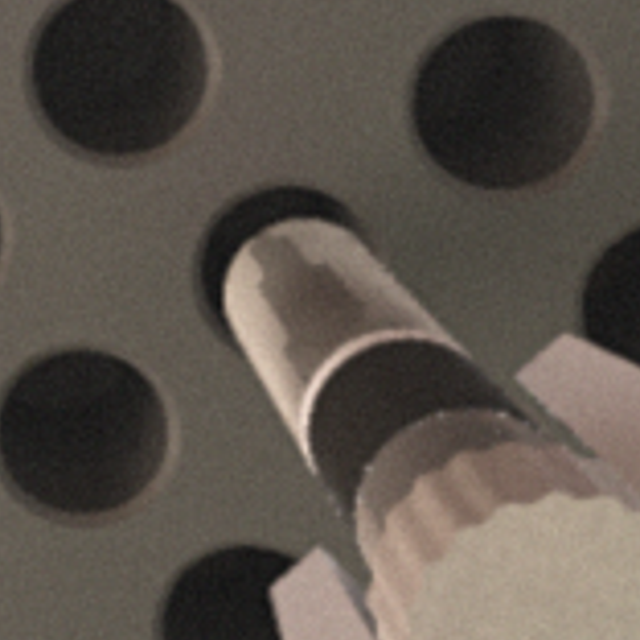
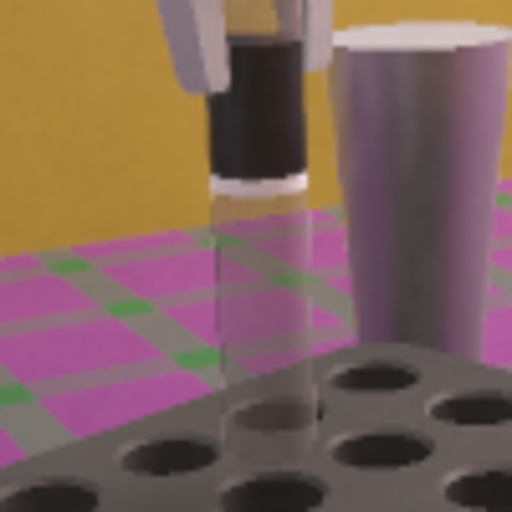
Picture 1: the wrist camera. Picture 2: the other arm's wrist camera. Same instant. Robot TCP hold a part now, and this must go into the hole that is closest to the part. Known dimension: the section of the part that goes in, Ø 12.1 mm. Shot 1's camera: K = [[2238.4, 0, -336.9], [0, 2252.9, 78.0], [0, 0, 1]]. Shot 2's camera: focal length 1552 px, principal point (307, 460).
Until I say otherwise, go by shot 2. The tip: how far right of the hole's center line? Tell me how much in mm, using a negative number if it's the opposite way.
0.2
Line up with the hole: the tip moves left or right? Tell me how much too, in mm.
Left, 0.2 mm
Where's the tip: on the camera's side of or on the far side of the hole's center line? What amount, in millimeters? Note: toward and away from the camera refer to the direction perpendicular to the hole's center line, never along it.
Far side, 0.2 mm
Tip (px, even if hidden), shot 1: (301, 293)
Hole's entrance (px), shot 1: (290, 273)
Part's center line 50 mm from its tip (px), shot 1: (455, 499)
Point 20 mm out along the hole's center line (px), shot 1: (339, 335)
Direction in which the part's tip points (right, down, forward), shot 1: [0.11, -0.14, 0.98]
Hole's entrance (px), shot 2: (270, 493)
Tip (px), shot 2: (270, 449)
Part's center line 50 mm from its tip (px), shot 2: (254, 65)
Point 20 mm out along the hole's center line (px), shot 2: (263, 351)
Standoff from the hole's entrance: 6.2 mm
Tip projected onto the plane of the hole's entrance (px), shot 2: (272, 492)
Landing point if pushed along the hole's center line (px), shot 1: (288, 275)
